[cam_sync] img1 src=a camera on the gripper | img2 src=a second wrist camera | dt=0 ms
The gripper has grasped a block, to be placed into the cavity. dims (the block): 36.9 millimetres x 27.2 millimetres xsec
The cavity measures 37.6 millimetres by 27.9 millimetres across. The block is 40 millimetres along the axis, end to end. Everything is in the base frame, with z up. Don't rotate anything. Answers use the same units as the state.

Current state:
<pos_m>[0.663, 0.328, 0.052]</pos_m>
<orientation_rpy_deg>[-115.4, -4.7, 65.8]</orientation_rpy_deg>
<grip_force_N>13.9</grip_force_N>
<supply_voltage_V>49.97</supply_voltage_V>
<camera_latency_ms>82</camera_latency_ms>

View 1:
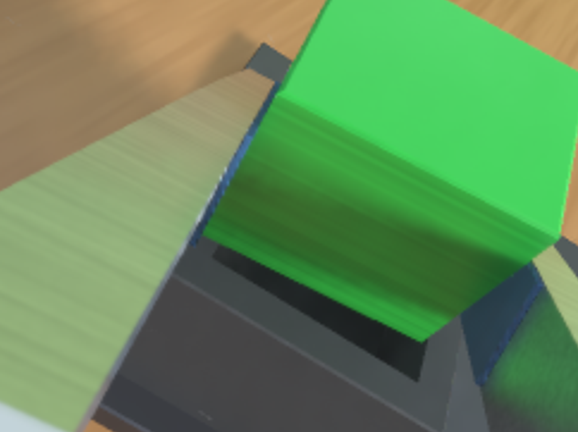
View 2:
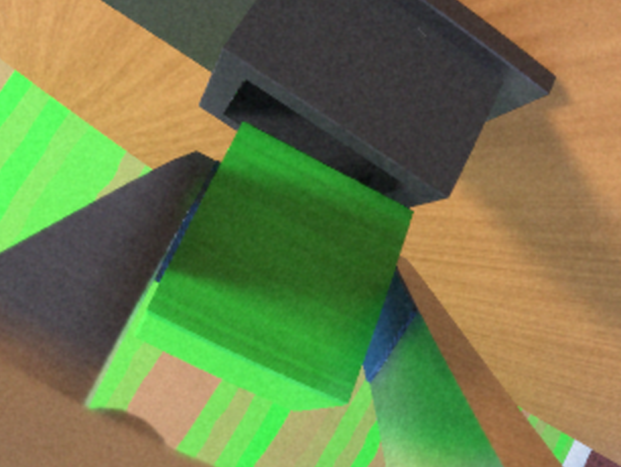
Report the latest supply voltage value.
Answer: 49.97 V
